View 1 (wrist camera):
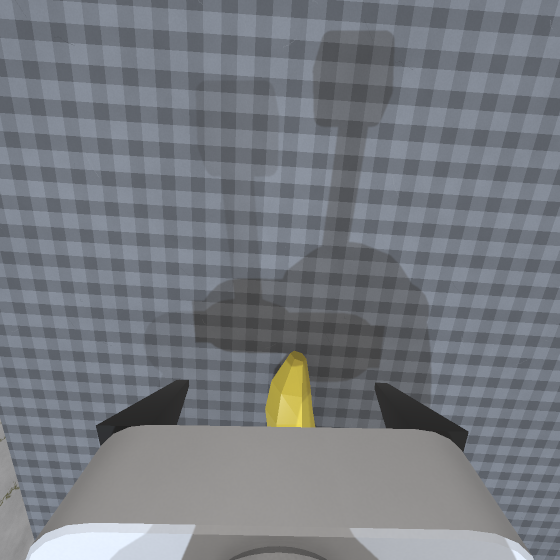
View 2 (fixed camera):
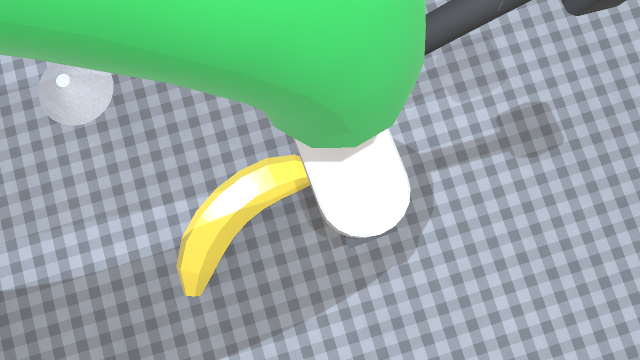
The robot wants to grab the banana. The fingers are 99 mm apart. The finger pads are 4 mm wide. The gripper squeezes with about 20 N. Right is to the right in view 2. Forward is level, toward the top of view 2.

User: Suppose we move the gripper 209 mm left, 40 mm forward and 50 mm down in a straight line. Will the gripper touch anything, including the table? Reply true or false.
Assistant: true
